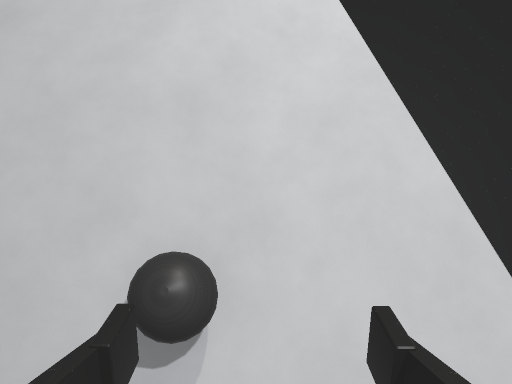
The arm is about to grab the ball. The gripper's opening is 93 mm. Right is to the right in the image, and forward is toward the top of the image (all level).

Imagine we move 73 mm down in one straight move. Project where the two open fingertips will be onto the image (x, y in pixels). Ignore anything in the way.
(173, 333) and (332, 334)

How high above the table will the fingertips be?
35 mm

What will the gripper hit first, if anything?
The ball
